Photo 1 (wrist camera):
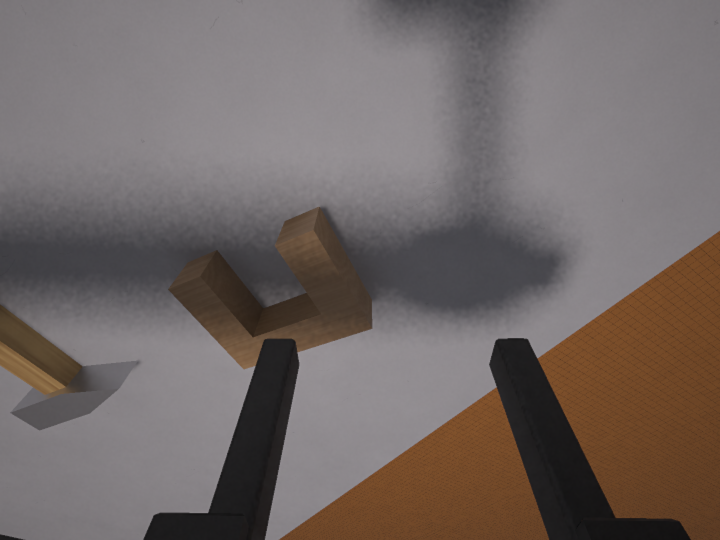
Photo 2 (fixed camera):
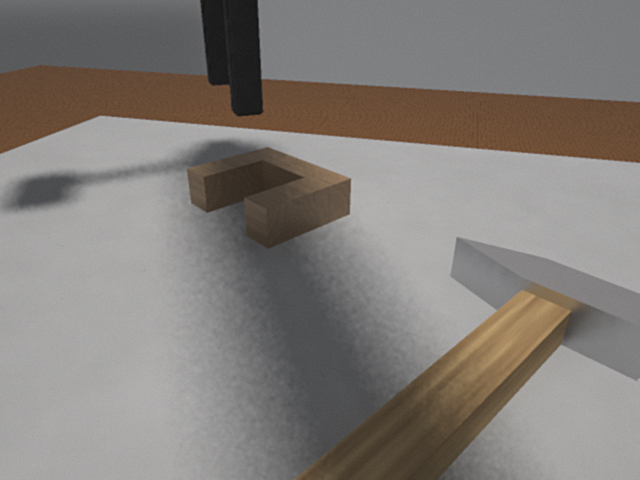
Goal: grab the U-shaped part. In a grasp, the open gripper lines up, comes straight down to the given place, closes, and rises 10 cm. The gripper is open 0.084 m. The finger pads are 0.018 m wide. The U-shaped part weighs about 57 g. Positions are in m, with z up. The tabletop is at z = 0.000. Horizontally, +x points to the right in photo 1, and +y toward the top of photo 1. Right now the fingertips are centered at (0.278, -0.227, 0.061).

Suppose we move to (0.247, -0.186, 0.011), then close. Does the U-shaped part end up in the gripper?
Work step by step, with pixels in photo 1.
Open fingertips: (242, 213) and (414, 211)
Their height above the table: 0.011 m
Way in: clear.
The fingers overlap it by 0.014 m from their tips.
They meet a corner or a slope.
That's too steep for friction to hold.
Answer: No
